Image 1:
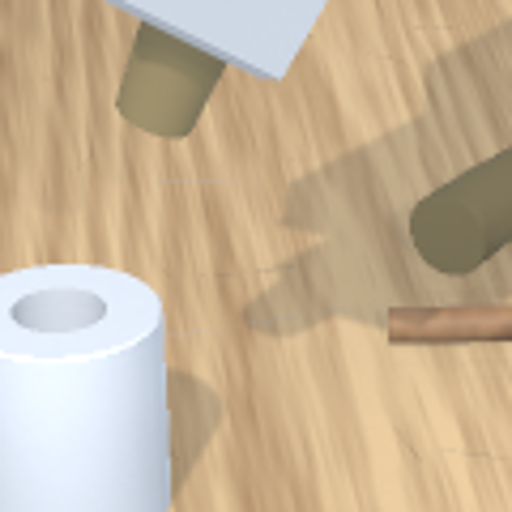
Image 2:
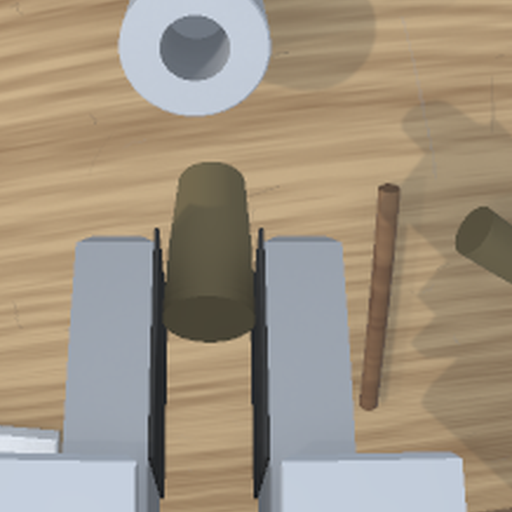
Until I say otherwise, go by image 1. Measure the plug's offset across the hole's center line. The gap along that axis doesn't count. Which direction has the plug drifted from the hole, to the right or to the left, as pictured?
It has drifted to the right.
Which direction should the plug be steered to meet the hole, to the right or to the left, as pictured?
It should be steered to the left.
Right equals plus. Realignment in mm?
-12 mm
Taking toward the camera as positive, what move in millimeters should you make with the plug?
1 mm
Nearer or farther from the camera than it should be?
farther
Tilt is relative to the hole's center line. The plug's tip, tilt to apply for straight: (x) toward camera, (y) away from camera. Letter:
x
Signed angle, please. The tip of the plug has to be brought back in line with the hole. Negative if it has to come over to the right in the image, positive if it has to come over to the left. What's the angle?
-22°
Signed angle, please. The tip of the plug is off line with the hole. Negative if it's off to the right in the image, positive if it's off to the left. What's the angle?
22°
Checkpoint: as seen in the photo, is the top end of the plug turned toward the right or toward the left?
right
